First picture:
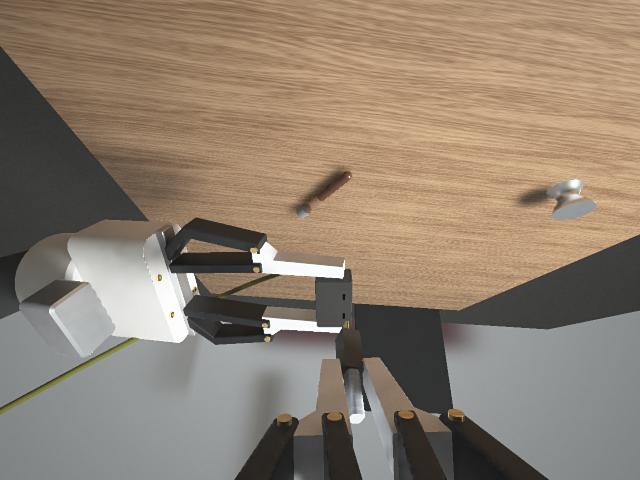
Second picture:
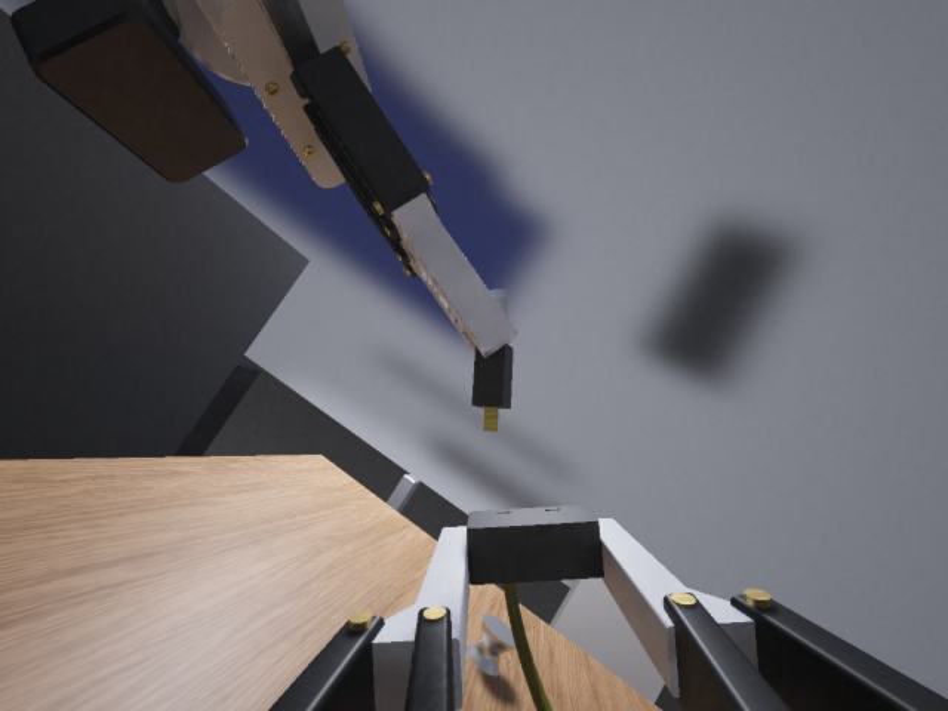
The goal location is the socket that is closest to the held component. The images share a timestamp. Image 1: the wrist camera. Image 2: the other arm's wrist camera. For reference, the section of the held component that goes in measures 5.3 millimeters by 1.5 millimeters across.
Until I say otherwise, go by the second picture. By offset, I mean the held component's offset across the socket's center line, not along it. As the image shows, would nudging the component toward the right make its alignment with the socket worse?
No

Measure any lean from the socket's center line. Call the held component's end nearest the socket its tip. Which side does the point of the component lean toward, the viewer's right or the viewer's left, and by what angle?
The viewer's left, 7°

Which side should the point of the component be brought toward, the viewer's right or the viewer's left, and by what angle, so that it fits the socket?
The viewer's right, 7°

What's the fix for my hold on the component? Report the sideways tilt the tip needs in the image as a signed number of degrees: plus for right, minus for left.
7°

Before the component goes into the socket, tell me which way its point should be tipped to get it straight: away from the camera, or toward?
Away

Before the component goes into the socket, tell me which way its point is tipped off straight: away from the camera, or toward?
Toward

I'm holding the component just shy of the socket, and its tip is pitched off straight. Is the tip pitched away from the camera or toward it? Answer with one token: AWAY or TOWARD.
TOWARD
